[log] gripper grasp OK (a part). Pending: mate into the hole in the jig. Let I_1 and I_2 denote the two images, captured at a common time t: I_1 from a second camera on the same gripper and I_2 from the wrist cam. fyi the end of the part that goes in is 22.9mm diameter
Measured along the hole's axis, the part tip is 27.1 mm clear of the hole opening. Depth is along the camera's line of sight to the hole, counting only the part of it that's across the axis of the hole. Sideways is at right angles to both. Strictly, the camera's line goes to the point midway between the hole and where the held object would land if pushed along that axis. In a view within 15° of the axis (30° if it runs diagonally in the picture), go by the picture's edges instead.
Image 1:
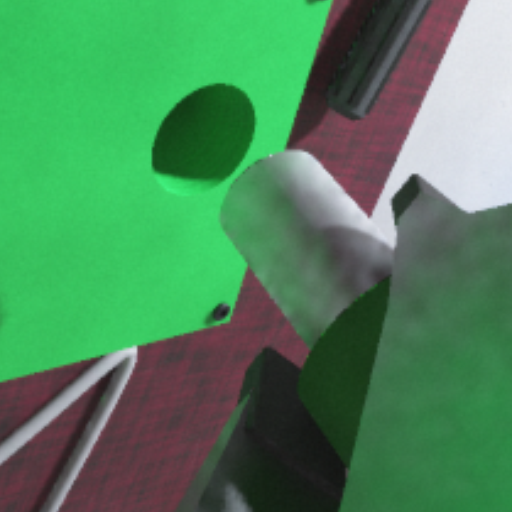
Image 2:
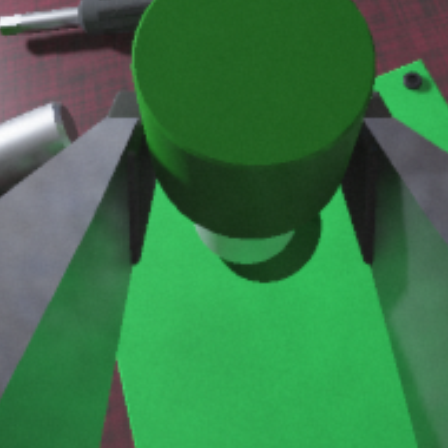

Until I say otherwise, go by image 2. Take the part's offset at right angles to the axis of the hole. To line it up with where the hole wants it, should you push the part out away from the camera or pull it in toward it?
Push out
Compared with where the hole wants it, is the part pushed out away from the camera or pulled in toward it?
Pulled in
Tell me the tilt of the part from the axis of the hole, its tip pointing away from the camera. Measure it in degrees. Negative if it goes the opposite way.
5
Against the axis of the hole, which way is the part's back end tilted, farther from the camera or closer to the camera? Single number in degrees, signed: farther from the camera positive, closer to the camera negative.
-5
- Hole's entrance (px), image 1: (206, 140)
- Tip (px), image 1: (266, 190)
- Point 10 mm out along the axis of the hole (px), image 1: (232, 160)
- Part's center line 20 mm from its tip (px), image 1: (321, 257)
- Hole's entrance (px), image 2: (265, 224)
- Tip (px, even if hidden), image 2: (245, 211)
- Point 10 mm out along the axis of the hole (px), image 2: (259, 211)
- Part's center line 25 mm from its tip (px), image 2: (247, 169)
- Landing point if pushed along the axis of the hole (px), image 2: (264, 247)
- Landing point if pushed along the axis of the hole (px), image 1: (189, 132)
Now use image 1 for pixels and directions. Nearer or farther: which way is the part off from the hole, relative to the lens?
Nearer
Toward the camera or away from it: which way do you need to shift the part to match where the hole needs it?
Away
